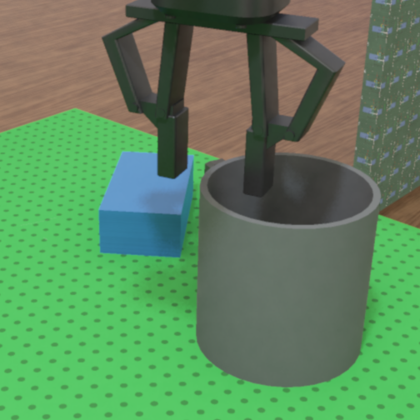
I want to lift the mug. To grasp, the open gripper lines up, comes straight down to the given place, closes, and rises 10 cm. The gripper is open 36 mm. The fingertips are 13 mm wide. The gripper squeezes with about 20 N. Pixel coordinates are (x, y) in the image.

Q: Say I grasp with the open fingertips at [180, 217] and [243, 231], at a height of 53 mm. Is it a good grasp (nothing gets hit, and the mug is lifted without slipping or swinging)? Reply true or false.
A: true
